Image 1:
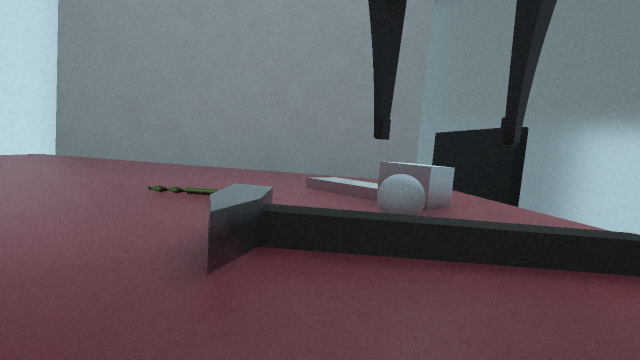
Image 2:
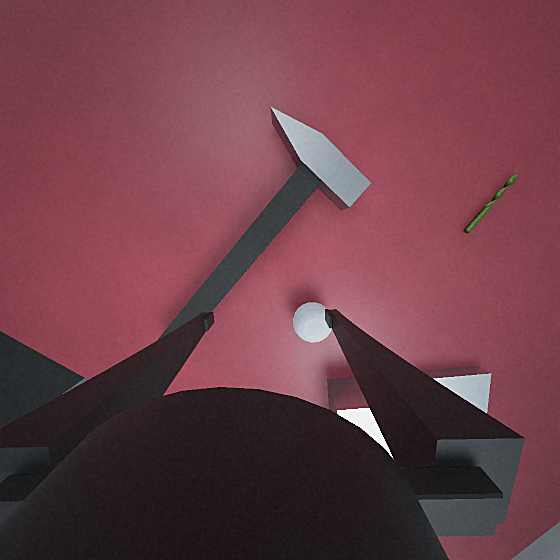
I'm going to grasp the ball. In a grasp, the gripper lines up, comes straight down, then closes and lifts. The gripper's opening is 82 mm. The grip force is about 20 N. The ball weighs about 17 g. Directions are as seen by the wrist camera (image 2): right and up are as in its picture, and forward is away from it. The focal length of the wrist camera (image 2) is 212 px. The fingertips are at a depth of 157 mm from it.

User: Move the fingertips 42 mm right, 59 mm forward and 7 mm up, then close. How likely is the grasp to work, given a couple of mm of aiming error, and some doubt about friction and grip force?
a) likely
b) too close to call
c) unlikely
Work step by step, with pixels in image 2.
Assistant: Open fingertips: (272, 300) and (353, 298)
Their height above the table: 4 mm
Way in: clear.
The fingers overlap it by 28 mm from their tips.
They only catch its edge, so the first finger pushes it aside.
Answer: c

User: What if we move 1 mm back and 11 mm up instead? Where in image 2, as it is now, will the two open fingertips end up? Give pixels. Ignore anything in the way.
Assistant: (213, 301) and (325, 299)

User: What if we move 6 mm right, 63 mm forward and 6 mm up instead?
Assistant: (238, 301) and (317, 299)
